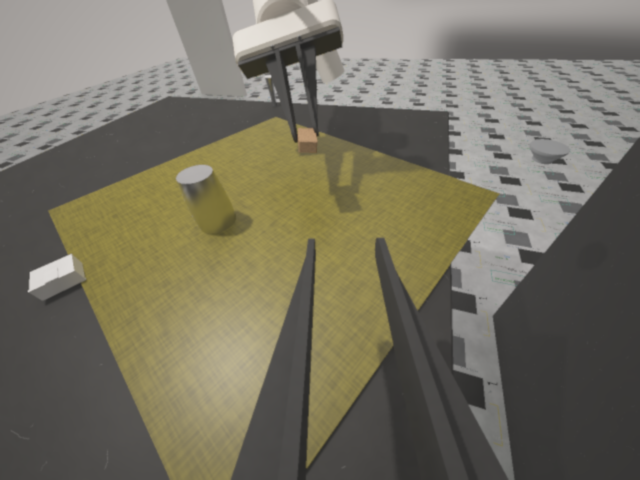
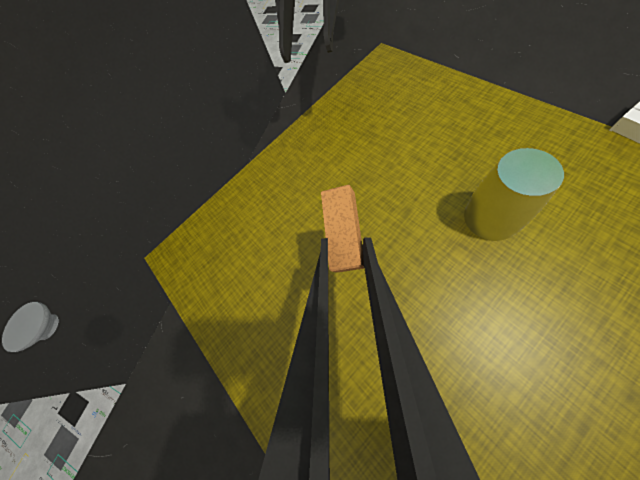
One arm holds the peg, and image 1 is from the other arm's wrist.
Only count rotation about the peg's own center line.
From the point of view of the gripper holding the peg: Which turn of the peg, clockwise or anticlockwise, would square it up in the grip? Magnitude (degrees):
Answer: clockwise, 19 degrees
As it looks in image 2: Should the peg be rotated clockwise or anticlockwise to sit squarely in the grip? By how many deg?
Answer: clockwise, 19 degrees
